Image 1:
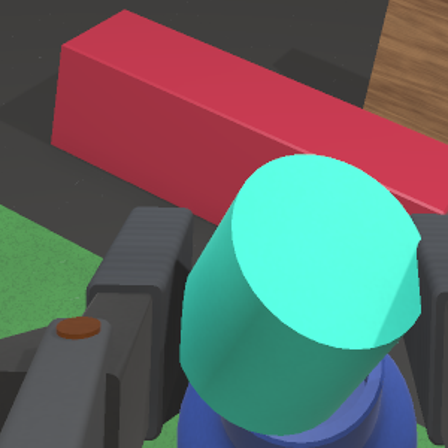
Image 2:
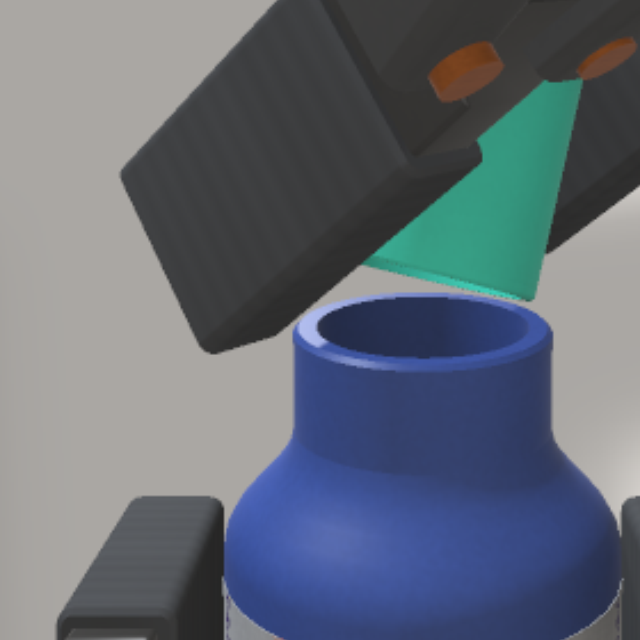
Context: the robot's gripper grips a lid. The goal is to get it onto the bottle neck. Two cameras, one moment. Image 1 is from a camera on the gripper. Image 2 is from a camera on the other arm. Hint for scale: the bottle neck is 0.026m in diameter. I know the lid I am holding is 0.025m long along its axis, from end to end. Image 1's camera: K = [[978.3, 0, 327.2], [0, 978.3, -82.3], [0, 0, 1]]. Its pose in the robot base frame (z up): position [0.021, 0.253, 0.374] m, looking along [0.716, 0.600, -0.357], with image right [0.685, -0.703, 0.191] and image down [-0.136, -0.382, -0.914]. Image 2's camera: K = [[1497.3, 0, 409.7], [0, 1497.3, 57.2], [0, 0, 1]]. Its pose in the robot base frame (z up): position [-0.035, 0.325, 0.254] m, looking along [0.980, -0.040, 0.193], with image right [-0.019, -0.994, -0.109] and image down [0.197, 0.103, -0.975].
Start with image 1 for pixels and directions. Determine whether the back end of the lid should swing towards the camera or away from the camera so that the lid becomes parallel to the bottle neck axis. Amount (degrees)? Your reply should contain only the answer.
0°
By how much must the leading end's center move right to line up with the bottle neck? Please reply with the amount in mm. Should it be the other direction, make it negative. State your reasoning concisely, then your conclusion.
Leading end at (266, 335), bottle neck at (301, 358)
Gap along the axis ≈ 7.0 mm
Pushed straight on, it lands at (265, 359)
Its miss has a component of 35.1 px left
Scale that way ≈ 6.5 px/mm
Offset = 35.1 / 6.5 = 5.4 mm
Answer: +5.4
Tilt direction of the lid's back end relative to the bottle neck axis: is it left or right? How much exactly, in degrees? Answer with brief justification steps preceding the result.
Leading end at (266, 335)
20 mm back along its center line: (318, 263)
If it were straight, that would be at (266, 258)
The difference has a component of 52.1 px right
At about 7.28 px/mm, that's 52.1 / 7.28 = 7.2 mm
Its back end leans asin(7.2 / 20) = 21° that way, so its leading end points left
Answer: right, 21°
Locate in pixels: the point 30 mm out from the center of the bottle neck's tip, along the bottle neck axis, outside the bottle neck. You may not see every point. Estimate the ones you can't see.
(306, 245)
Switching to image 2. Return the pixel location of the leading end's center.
(387, 267)
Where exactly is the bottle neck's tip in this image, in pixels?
(422, 325)
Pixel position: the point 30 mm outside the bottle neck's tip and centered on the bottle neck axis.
(423, 27)
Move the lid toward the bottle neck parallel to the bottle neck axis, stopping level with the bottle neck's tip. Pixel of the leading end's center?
(387, 337)
